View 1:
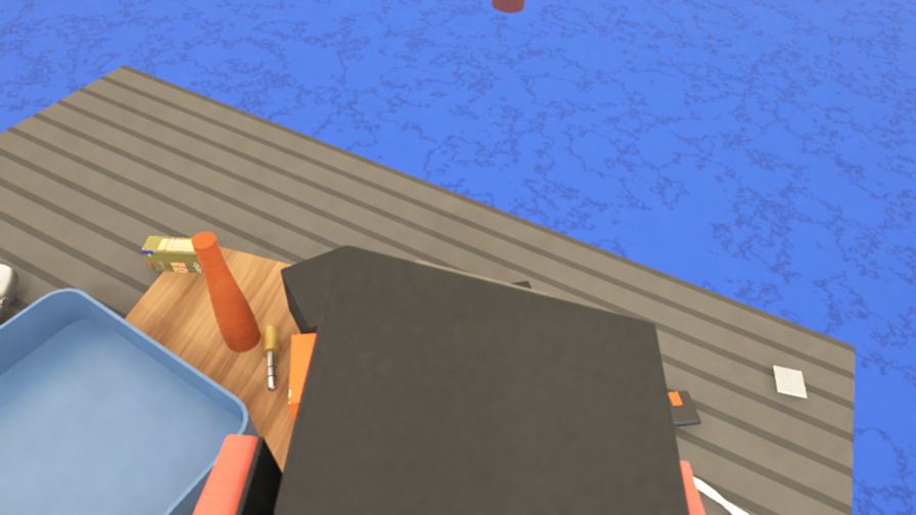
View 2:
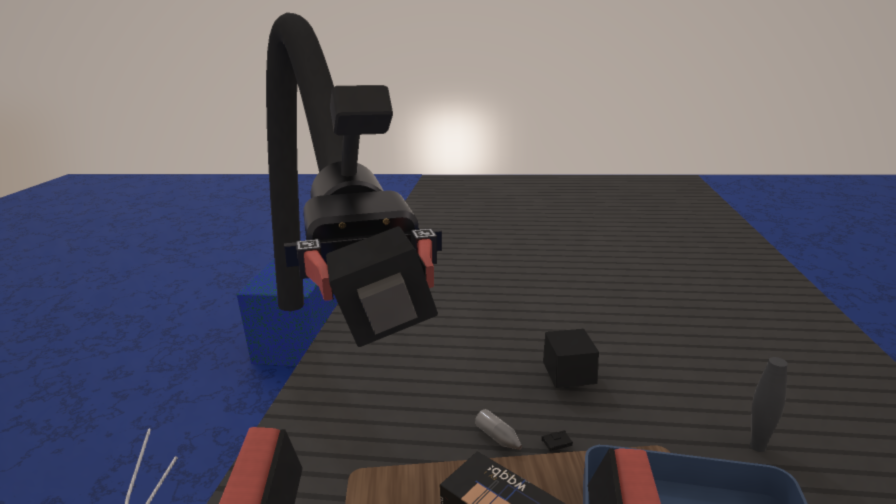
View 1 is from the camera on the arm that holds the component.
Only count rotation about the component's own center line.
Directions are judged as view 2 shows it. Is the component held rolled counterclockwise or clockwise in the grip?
Counterclockwise
